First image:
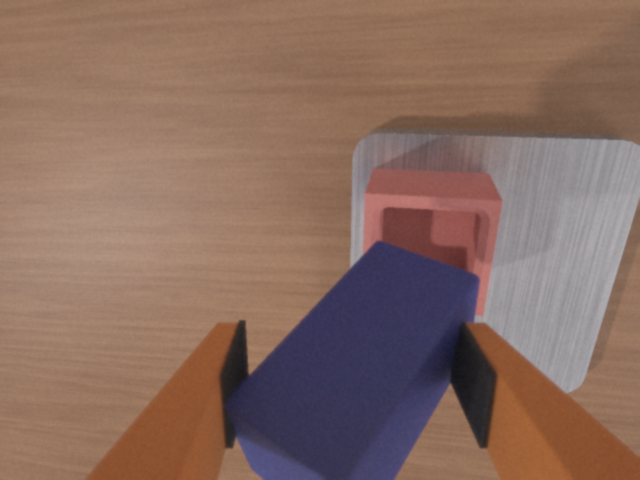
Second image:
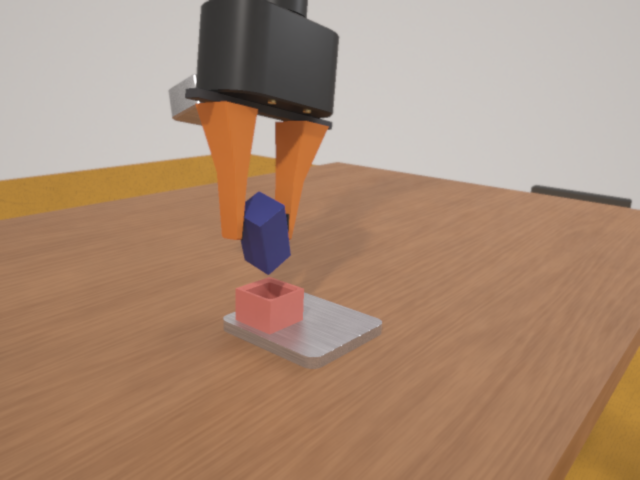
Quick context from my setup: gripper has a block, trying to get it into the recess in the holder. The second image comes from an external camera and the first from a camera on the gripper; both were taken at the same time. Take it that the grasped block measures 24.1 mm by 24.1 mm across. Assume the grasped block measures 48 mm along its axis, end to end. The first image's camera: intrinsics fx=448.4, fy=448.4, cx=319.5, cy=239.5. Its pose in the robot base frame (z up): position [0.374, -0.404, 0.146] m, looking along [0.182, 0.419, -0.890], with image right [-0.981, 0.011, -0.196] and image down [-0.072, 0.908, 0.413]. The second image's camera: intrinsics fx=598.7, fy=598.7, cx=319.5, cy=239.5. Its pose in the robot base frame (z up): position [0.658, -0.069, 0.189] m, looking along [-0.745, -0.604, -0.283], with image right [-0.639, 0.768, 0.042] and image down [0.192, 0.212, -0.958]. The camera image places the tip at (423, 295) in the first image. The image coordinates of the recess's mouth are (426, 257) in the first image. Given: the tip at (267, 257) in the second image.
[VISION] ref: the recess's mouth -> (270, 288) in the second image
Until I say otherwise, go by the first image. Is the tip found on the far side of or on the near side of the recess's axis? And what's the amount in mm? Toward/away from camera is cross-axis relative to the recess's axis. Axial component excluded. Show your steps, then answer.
The first image: tip at (423, 295), recess at (426, 257)
The second image: tip at (267, 257), recess at (270, 288)
Let g be the gap along the axis, d the offset away from the first image's camera, and s the offset to the right in the first image
s ≈ -0.9 mm
In the first image it looks 8.7 mm out along the axis: 0.45 g + 0.89 d + 0.01 s = 8.7
In the second image it looks 22.0 mm out along the axis: 0.93 g - 0.22 d + 0.29 s = 22.0
Solving: g = 23.4 mm, d = -2.1 mm
So: near side, 2.1 mm
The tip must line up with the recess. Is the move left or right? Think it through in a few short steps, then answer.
Tip at (423, 295), recess at (426, 257)
Gap along the axis ≈ 23.4 mm
Pushed straight in, it lands at (422, 250)
Its miss has a component of 3.4 px left
Scale that way ≈ 3.76 px/mm
Offset = 3.4 / 3.76 = 0.9 mm
So: right
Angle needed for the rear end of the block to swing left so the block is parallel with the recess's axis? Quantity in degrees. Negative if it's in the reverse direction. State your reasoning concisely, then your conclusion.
Tip at (423, 295)
30 mm back along its center line: (348, 395)
If it were straight, that would be at (424, 389)
The difference has a component of 79.5 px left
At about 5.69 px/mm, that's 79.5 / 5.69 = 14.0 mm
Its rear end leans asin(14.0 / 30) = 28° that way, so its tip points right
So: -28
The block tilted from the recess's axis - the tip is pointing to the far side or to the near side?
near side
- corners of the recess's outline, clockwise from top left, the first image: (379, 209), (483, 215), (470, 302), (375, 293)
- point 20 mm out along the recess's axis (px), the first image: (427, 295)
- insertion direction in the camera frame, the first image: [0.20, -0.41, 0.89]
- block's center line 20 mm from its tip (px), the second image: (264, 237)
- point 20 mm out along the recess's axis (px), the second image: (270, 262)
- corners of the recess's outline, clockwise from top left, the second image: (243, 288), (269, 279), (296, 288), (270, 298)
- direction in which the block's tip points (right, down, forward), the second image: [0.05, 0.69, 0.73]
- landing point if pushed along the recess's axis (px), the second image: (267, 288)
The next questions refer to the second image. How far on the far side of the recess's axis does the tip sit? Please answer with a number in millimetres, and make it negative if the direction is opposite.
0.5
